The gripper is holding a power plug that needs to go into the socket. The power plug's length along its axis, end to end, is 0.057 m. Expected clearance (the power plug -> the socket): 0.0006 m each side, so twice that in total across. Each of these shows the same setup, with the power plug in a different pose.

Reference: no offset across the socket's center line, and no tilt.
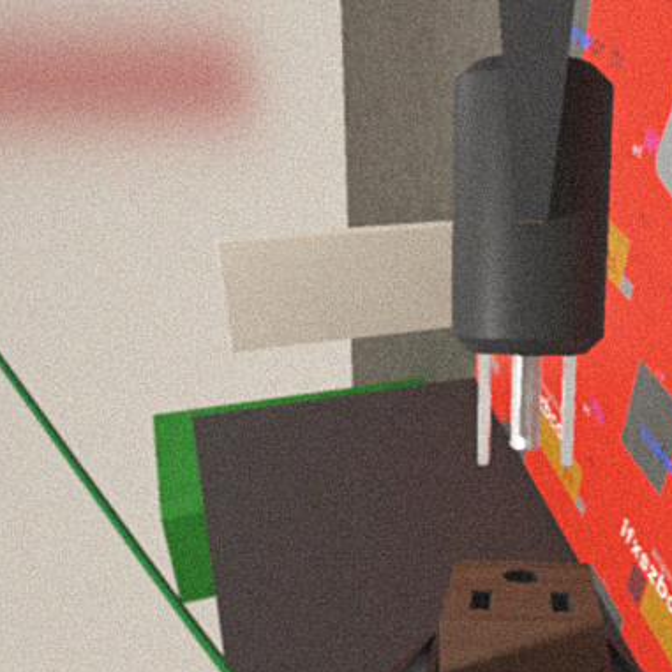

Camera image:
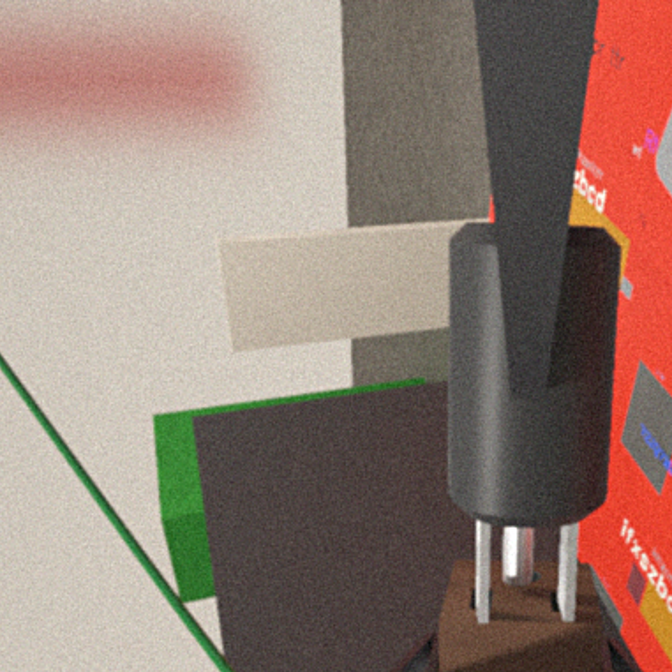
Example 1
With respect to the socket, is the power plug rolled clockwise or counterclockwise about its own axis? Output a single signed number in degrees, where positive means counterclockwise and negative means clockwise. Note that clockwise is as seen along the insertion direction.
6
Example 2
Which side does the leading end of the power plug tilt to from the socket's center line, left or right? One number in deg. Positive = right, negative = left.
0
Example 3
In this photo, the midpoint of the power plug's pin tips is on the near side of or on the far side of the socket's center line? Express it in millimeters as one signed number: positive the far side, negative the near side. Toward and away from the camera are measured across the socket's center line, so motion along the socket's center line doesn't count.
-6.4
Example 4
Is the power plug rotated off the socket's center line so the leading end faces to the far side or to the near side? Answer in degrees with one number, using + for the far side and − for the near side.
5
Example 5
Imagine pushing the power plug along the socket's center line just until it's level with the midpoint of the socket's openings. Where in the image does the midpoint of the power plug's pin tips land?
(520, 603)
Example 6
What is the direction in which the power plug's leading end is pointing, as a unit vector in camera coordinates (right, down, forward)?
[-0.03, 0.97, 0.25]

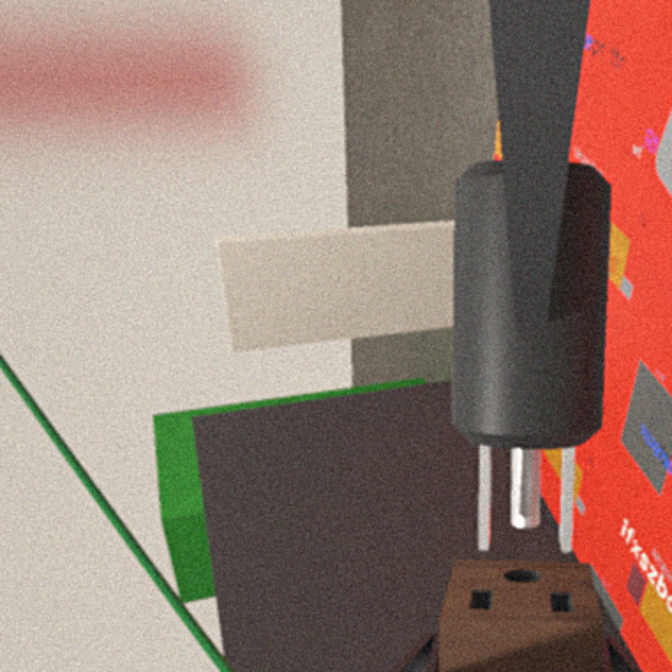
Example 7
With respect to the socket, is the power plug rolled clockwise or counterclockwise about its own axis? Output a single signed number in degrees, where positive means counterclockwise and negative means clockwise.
0
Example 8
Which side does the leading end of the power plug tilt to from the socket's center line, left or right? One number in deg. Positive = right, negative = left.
0
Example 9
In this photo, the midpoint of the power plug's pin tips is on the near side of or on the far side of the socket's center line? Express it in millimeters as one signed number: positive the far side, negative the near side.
0.0
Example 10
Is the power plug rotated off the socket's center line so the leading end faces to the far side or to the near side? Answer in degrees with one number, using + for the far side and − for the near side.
0
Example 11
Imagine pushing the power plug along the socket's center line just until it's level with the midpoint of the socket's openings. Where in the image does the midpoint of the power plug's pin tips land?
(523, 588)
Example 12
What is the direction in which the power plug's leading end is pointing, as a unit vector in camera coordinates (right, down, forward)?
[-0.02, 0.99, 0.17]

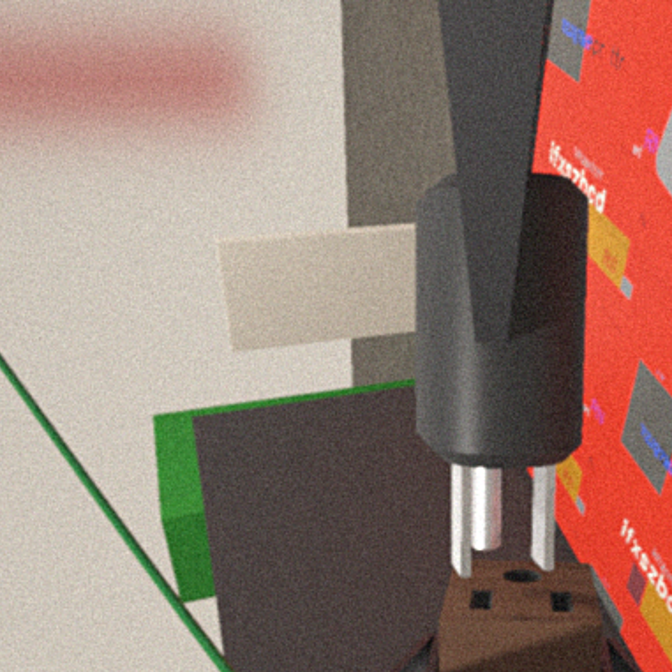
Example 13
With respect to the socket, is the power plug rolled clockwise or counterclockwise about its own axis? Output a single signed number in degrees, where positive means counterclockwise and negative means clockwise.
16
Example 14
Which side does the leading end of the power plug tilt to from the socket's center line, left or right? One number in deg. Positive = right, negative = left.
0
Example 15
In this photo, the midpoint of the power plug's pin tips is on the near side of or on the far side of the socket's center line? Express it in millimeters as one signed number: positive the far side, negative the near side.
-4.8
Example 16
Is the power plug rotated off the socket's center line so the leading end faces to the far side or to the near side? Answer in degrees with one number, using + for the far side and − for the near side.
-1
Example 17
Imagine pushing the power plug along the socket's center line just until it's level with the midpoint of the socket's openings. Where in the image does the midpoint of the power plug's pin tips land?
(493, 599)
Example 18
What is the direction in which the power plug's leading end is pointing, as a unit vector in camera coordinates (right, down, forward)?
[-0.02, 0.99, 0.15]

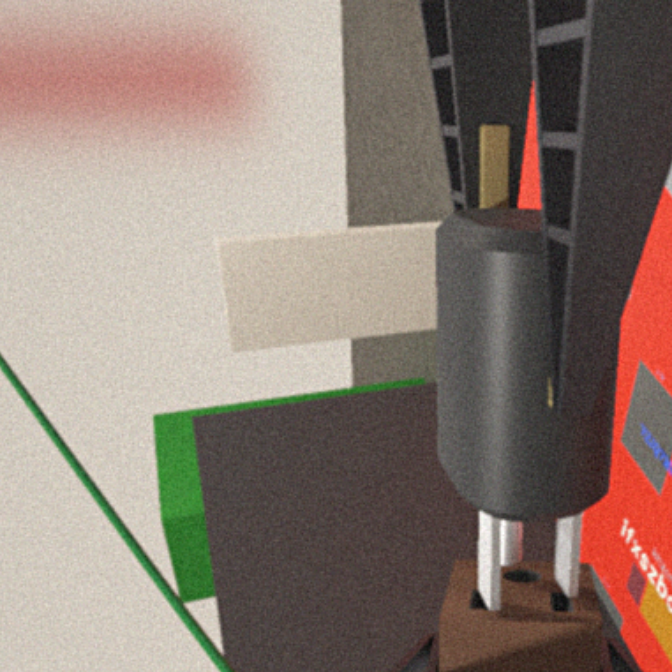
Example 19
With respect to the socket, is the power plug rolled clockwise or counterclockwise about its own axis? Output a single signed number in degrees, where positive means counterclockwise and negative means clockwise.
19
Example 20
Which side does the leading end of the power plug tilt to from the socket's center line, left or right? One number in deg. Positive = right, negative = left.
0
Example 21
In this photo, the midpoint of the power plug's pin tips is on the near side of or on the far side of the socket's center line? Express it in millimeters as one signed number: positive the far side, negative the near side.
-1.7
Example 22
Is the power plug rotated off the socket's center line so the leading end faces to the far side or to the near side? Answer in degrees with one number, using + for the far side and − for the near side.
11
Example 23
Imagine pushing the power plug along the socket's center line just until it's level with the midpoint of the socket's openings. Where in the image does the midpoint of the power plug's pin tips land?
(517, 592)
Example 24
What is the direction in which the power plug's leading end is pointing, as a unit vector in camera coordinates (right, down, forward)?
[-0.03, 0.94, 0.35]

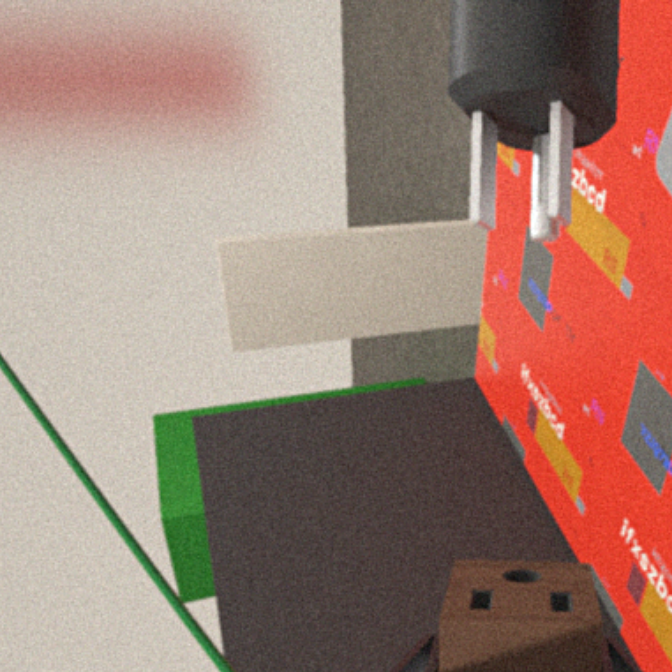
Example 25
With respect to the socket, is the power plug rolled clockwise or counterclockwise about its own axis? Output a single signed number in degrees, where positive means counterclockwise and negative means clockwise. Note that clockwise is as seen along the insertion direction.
-21
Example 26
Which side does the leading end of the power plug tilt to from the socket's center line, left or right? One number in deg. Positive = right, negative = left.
0
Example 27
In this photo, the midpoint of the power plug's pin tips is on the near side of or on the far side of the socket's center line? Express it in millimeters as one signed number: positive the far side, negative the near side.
5.1
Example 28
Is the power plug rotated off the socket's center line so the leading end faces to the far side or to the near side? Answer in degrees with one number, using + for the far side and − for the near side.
-10
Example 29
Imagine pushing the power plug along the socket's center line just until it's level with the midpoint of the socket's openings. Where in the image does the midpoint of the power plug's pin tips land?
(523, 577)
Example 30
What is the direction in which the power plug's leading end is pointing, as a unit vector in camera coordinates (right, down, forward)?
[-0.03, 1.00, 0.00]

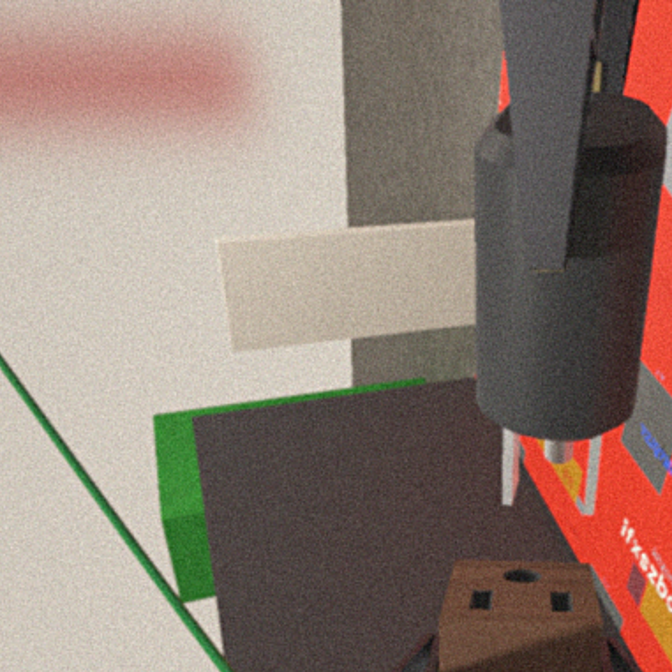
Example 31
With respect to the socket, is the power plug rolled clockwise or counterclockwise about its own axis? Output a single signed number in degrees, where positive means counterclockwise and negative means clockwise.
-8
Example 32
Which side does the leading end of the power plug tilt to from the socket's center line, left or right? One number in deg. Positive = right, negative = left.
-1
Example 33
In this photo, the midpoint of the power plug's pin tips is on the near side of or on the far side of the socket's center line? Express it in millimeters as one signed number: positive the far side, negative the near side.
1.7
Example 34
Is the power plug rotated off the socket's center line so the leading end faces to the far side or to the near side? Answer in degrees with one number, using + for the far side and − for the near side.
25
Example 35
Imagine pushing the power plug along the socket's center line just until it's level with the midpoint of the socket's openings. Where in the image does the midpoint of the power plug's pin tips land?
(550, 585)
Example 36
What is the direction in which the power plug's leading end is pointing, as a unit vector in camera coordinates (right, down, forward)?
[-0.02, 0.82, 0.57]

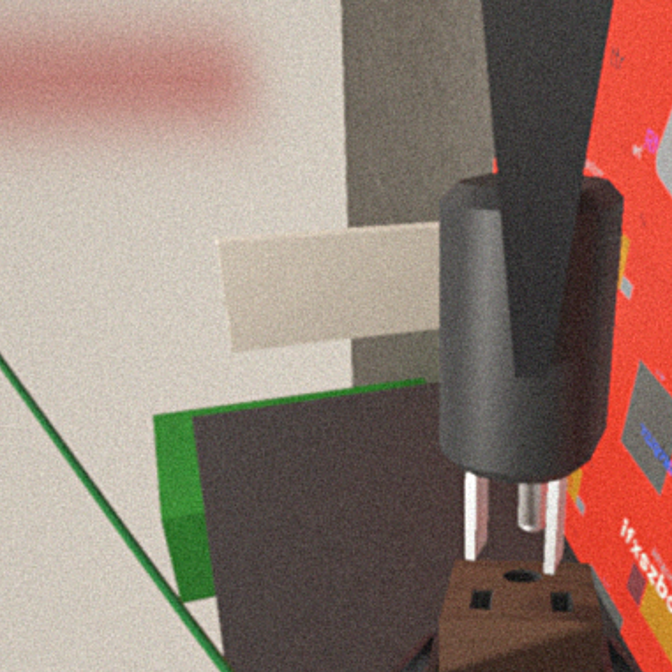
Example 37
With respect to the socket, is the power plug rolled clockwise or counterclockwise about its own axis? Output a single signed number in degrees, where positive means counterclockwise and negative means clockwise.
-15
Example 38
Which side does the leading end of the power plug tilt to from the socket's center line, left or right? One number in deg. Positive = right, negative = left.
-1
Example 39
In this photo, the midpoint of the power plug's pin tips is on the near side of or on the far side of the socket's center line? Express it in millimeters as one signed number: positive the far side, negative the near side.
0.3
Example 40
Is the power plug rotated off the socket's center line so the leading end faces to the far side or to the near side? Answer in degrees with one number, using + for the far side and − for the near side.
12
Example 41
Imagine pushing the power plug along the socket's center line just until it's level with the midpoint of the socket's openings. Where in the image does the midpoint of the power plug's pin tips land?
(521, 587)
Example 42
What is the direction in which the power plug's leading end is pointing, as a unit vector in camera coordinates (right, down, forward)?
[-0.03, 0.93, 0.37]
